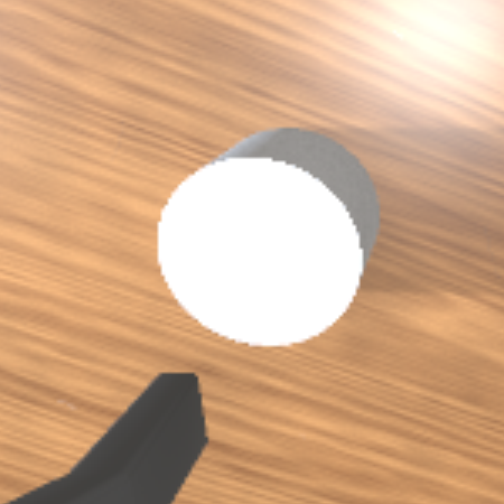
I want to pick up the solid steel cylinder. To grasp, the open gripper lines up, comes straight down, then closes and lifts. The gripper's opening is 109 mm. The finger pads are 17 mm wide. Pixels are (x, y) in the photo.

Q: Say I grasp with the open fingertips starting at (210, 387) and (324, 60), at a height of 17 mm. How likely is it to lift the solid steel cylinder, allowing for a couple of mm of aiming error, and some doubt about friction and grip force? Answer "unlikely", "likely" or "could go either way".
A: likely
